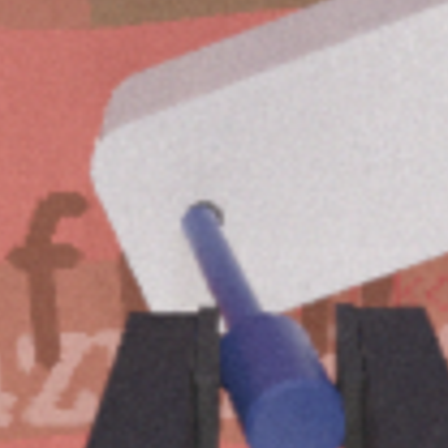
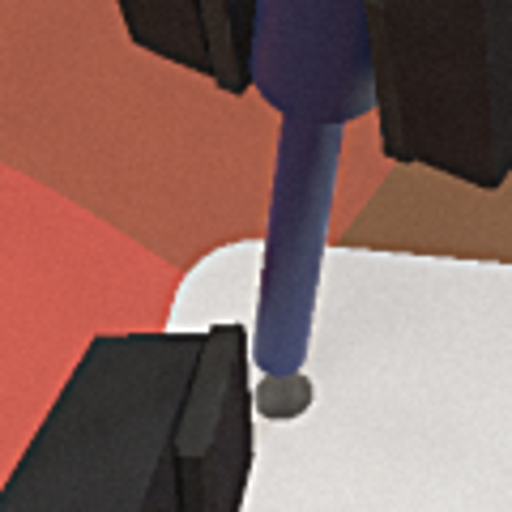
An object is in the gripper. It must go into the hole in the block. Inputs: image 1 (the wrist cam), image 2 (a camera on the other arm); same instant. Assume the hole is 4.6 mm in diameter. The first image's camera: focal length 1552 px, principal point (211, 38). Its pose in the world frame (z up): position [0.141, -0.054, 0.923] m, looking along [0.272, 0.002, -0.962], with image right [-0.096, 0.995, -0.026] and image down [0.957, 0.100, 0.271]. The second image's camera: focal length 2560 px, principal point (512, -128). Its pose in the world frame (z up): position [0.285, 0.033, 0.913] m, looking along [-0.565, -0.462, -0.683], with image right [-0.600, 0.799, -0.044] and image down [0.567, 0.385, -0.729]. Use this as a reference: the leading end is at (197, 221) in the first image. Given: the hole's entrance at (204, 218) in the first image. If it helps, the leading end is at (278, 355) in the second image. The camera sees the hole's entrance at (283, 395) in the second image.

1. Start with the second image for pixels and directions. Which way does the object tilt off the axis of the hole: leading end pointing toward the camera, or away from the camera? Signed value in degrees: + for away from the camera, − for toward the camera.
7

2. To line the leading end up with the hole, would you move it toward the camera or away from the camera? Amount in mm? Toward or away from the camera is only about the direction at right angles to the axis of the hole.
toward, 1.2 mm

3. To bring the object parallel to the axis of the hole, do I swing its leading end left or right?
right

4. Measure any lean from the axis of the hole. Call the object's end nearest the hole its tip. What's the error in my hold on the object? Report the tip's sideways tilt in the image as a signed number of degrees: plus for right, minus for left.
-10°

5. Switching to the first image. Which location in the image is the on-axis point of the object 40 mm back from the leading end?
(275, 381)

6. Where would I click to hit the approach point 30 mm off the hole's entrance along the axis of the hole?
(195, 336)

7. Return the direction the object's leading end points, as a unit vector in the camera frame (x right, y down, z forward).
[-0.18, -0.24, 0.95]

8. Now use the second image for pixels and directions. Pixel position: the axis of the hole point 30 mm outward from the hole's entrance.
(235, 125)

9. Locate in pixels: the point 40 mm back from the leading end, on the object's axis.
(328, 17)

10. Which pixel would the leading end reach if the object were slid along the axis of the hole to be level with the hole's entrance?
(283, 382)

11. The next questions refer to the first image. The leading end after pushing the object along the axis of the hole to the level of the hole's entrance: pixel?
(198, 210)

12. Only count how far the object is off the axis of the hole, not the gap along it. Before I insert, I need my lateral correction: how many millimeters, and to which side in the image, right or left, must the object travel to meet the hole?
0.7 mm, right

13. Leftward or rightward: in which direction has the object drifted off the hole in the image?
Leftward
